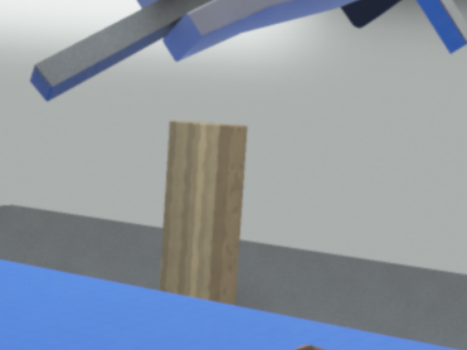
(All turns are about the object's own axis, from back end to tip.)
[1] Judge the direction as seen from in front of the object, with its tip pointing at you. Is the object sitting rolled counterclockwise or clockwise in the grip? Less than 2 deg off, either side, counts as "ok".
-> counterclockwise

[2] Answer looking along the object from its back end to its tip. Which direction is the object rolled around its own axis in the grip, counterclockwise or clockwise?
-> clockwise

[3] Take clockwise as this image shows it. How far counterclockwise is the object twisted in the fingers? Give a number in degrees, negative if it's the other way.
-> 11
